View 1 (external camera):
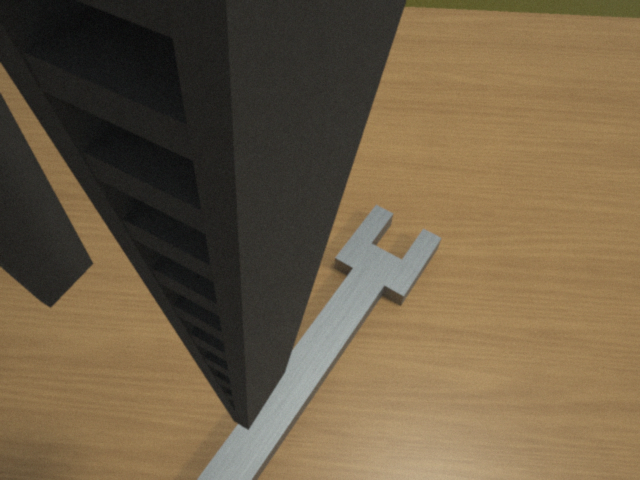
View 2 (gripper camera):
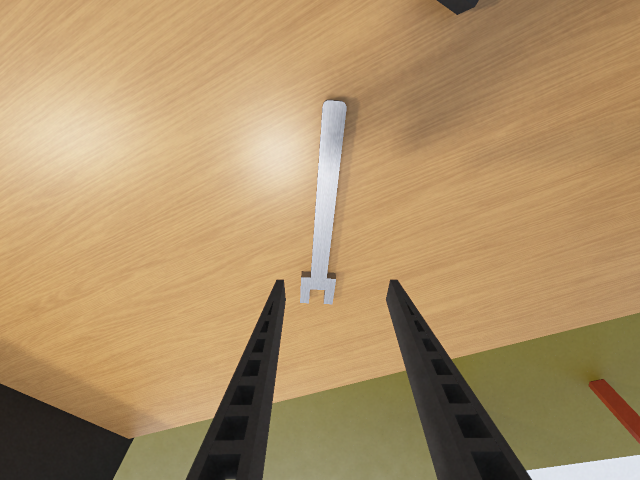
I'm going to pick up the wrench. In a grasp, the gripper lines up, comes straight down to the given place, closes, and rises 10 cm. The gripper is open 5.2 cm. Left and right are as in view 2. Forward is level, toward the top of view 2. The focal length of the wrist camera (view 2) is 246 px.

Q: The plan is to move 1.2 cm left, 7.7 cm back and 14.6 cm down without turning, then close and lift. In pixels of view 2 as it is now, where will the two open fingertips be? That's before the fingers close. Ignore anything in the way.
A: (293, 248) and (337, 248)

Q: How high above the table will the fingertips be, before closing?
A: 0.3 cm

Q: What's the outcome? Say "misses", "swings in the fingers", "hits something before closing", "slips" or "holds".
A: holds
